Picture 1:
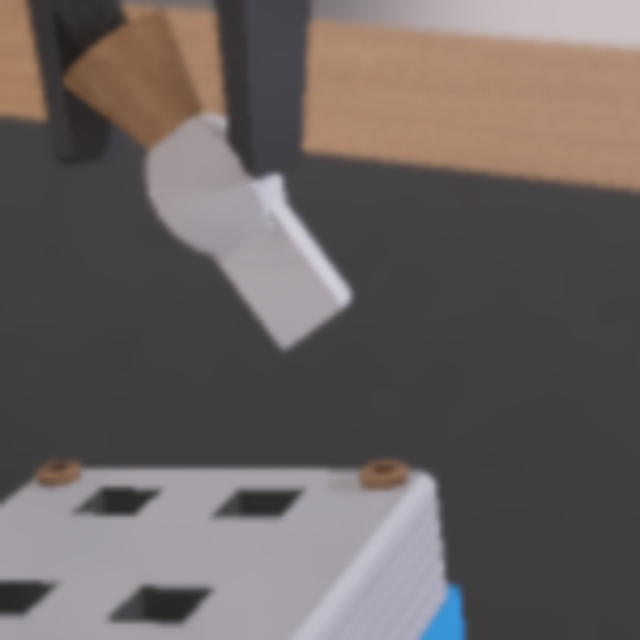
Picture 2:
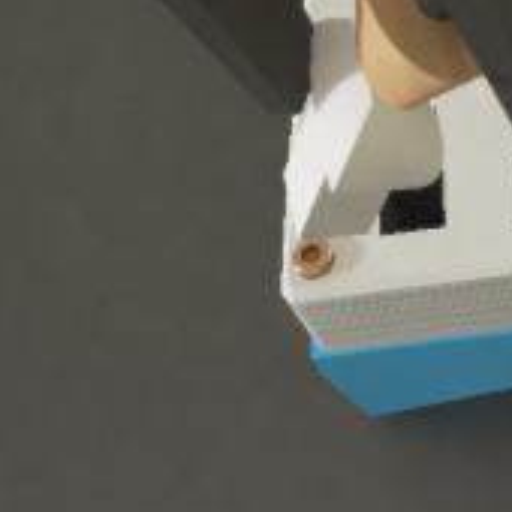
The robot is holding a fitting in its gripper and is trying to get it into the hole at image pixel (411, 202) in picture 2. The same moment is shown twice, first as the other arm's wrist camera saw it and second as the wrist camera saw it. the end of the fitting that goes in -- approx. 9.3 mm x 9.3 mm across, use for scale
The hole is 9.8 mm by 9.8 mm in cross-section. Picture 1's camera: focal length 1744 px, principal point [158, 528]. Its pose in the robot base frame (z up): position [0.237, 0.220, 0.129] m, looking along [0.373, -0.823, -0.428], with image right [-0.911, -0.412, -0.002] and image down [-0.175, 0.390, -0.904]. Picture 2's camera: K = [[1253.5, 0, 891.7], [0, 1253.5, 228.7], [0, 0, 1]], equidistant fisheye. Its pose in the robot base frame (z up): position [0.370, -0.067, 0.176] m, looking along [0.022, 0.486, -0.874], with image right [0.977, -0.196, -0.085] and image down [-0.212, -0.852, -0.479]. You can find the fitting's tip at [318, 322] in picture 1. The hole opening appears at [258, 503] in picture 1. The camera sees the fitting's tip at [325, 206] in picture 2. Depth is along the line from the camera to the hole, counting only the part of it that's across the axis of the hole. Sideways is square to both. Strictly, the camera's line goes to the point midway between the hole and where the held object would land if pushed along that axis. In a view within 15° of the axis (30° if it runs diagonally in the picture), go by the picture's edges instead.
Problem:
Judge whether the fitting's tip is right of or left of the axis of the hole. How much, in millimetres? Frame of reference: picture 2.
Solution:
Left, 10.7 mm

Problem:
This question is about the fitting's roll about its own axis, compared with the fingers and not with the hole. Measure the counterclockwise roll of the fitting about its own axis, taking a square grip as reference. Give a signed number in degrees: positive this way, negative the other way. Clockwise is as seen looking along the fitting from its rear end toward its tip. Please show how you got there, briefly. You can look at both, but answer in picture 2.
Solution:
Across its tip, its midline runs from [291, 208] to [357, 204]
Square in the fingers, that would run from [293, 190] to [356, 221]
So it's rolled about 35° counterclockwise
Final answer: +35

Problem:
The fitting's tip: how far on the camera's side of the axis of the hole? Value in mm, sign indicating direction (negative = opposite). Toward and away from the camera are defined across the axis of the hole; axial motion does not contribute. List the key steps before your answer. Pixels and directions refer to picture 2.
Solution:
Picture 2: tip at [325, 206], hole at [411, 202]
Picture 1: tip at [318, 322], hole at [258, 503]
Let g be the gap along the axis, d the offset away from picture 2's camera, and s the offset to the right in picture 2
s ≈ -10.7 mm
In picture 2 it looks 4.2 mm out along the axis: 0.58 g + 0.81 d + 0.04 s = 4.2
In picture 1 it looks 21.6 mm out along the axis: 0.94 g - 0.35 d = 21.6
Solving: g = 19.8 mm, d = -8.5 mm
Final answer: +8.5

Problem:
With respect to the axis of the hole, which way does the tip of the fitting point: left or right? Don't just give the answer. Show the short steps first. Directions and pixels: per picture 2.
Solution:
Tip at [325, 206]
30 mm back along its center line: [392, 57]
If it were straight, that would be at [245, 55]
The difference has a component of 133.2 px right
At about 9.35 px/mm, that's 133.2 / 9.35 = 14.2 mm
Its rear end leans asin(14.2 / 30) = 28° that way, so its tip points left
Final answer: Left

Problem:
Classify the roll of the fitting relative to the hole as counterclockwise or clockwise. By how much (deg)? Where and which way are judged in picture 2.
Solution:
Counterclockwise, 15°

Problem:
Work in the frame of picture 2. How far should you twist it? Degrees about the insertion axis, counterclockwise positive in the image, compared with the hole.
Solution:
-15
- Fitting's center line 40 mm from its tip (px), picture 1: [129, 65]
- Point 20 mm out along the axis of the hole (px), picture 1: [236, 352]
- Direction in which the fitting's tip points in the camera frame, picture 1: [0.60, 0.80, 0.09]
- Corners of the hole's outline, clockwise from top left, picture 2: [379, 178], [444, 169], [445, 227], [378, 236]
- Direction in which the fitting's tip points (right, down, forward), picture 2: [-0.57, 0.51, 0.64]
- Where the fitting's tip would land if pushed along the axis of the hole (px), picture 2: [368, 282]
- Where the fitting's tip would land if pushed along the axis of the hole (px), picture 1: [336, 469]

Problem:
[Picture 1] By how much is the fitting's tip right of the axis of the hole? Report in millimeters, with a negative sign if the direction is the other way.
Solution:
+10.6

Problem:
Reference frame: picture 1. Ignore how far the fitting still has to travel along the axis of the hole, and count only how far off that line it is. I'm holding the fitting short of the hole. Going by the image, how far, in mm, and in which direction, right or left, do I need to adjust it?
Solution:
10.6 mm, left

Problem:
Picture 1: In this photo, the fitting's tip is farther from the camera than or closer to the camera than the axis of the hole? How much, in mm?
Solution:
Farther, 8.6 mm

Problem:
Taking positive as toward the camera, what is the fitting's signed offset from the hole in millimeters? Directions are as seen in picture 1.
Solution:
-8.6 mm
